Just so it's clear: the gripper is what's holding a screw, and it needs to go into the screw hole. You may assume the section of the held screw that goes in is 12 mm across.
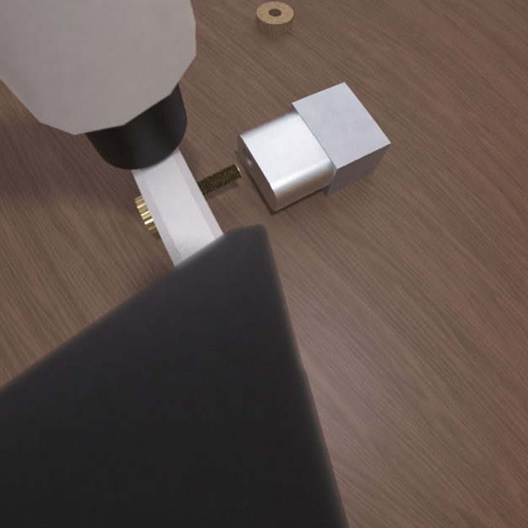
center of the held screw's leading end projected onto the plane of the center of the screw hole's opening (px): (250,164)
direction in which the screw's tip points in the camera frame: [0.87, -0.45, 0.18]
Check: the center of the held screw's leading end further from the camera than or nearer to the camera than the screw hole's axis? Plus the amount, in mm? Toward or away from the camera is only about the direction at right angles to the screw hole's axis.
Hard to tell from this view: somewhere between 9 mm nearer and 5 mm further. I'd look again from closer, or from another side.
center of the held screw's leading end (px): (238,170)
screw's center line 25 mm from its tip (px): (205,186)
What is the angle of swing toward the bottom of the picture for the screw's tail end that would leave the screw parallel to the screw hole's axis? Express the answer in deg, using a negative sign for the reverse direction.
0.0
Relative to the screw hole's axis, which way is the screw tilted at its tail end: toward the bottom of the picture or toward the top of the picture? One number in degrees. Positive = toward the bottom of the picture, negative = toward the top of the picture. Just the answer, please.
0.0
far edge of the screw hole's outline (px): (246,158)
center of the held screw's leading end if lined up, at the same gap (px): (235,163)
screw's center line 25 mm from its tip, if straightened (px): (205,186)
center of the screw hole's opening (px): (247,157)
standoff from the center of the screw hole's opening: 10 mm
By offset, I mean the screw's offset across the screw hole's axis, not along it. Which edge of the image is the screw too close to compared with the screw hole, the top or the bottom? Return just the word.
bottom
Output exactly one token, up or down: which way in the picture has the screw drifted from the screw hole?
down
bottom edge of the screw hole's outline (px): (251,165)
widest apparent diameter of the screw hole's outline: 18 px
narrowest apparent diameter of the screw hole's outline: 4 px
